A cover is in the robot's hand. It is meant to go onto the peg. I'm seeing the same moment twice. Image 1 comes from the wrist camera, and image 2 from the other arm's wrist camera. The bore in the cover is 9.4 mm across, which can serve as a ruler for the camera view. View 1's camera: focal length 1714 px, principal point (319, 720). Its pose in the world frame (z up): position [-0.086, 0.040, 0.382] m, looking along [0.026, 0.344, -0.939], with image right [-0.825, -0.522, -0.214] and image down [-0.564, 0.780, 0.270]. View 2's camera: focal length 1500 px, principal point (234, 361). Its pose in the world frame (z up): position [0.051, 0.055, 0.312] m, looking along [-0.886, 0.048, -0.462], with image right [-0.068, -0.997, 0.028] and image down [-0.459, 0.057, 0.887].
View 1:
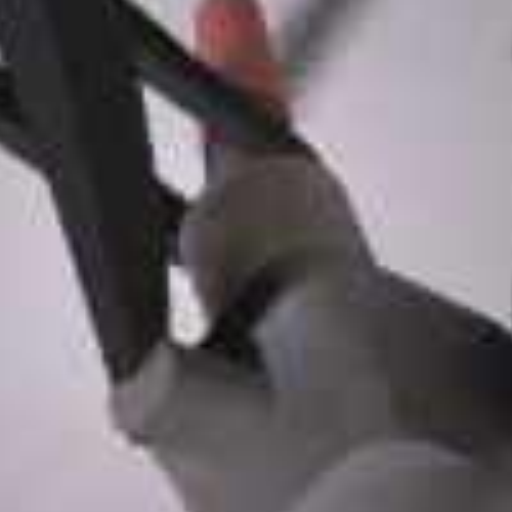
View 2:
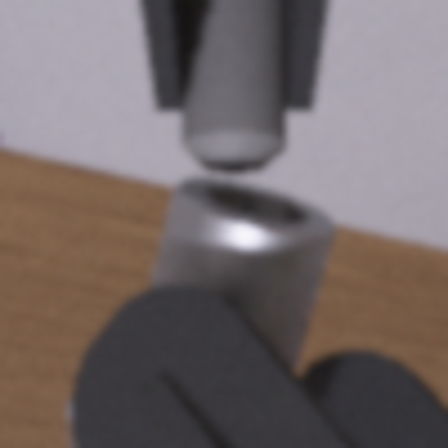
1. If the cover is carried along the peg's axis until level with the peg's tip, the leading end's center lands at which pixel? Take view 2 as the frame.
(257, 163)

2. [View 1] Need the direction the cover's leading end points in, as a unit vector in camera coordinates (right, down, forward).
[-0.27, -0.81, 0.51]

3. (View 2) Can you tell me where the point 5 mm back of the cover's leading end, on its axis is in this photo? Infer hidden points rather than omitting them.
(242, 258)

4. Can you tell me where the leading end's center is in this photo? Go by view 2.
(257, 204)

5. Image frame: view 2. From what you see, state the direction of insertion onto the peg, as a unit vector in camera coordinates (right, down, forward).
[0.00, -0.99, 0.11]

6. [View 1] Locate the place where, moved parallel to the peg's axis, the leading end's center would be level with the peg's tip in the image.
(262, 214)

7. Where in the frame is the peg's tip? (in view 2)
(234, 166)

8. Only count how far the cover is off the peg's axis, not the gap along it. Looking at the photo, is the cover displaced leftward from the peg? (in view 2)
No

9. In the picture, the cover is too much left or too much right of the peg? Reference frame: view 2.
Too much right

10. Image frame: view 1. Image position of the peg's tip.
(262, 242)

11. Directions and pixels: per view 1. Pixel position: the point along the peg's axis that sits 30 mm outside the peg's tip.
(279, 352)

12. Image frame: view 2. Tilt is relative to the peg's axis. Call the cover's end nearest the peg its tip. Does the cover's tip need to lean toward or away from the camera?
It needs to lean away from the camera.

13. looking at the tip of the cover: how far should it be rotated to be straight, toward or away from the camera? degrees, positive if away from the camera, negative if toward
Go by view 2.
+27°

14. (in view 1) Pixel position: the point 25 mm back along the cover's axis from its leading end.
(351, 449)

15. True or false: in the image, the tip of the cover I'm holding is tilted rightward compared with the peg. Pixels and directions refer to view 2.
True

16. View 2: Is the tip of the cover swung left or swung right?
It's swung right.

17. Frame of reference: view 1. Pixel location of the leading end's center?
(264, 225)
